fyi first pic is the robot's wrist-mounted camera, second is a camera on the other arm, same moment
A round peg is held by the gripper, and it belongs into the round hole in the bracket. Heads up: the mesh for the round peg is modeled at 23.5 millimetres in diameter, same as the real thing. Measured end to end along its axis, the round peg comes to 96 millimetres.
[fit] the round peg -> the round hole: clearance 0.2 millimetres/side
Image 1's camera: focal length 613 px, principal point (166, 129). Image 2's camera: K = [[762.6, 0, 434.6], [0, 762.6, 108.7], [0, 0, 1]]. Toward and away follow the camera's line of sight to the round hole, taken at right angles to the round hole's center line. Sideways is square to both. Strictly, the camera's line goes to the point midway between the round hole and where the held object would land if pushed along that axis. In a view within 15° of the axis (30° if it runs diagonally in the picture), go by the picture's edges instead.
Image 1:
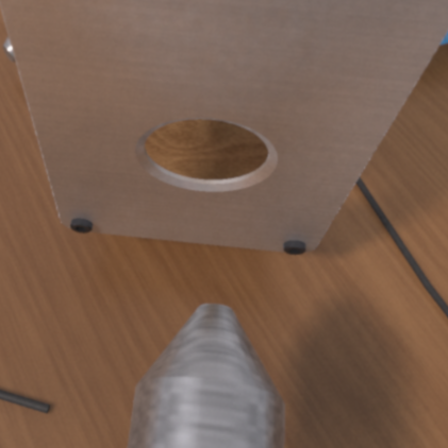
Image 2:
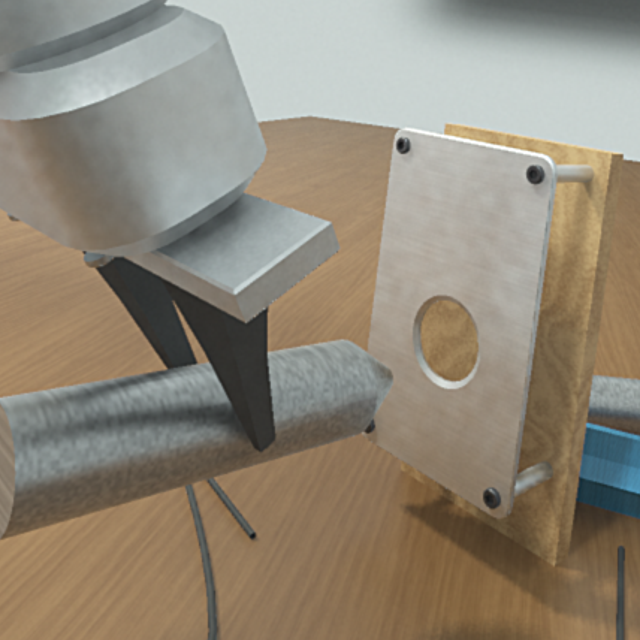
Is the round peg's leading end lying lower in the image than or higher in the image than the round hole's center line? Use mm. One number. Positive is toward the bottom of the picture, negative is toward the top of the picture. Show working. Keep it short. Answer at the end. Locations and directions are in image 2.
Leading end at (385, 378), round hole at (445, 341)
Gap along the axis ≈ 27.6 mm
Pushed straight in, it lands at (453, 358)
Its miss has a component of 18.8 px toward the bottom of the picture
Scale that way ≈ 3.53 px/mm
Offset = 18.8 / 3.53 = 5.3 mm
Answer: 5.3

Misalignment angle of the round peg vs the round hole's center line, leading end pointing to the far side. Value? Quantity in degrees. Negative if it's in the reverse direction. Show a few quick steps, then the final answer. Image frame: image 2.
Leading end at (385, 378)
50 mm back along its center line: (220, 416)
If it were straight, that would be at (222, 424)
The difference has a component of 0.4 px to the far side
At about 2.47 px/mm, that's 0.4 / 2.47 = 0.2 mm
Its back end leans asin(0.2 / 50) = 0° that way
Answer: 0

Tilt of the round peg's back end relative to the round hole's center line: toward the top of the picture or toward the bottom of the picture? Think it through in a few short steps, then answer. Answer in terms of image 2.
Leading end at (385, 378)
50 mm back along its center line: (220, 416)
If it were straight, that would be at (222, 424)
The difference has a component of 8.8 px toward the top of the picture
At about 4.8 px/mm, that's 8.8 / 4.8 = 1.8 mm
Its back end leans asin(1.8 / 50) = 2° that way, so its leading end points toward the bottom of the picture
Answer: Up

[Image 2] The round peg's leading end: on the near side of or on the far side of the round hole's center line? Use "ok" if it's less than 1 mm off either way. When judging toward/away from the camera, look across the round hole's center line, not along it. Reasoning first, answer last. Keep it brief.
Image 2: leading end at (385, 378), round hole at (445, 341)
Image 1: leading end at (215, 309), round hole at (205, 158)
Let g be the gap along the axis, d the offset away from image 2's camera, and s the offset downward in image 2
s ≈ 5.3 mm
In image 2 it looks 17.8 mm out along the axis: 0.68 g + 0.73 d - 0.01 s = 17.8
In image 1 it looks 3.6 mm across the axis (right is positive): -0.89 d + 0.46 s = 3.6
Solving: g = 27.7 mm, d = -1.3 mm
Answer: Near side
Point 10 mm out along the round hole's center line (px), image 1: (202, 205)
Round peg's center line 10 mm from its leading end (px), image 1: (211, 370)
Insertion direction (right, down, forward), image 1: [0.10, -0.83, 0.54]
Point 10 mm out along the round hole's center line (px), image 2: (422, 347)
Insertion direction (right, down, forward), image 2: [0.67, 0.06, 0.74]
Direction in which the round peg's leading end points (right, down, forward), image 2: [0.68, 0.09, 0.73]
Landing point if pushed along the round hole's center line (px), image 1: (223, 170)

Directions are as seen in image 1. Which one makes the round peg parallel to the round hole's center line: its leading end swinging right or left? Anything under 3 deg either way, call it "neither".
neither

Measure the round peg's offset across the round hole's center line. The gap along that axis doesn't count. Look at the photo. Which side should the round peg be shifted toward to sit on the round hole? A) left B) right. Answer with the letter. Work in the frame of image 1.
A

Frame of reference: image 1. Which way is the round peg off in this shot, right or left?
It's off to the right.
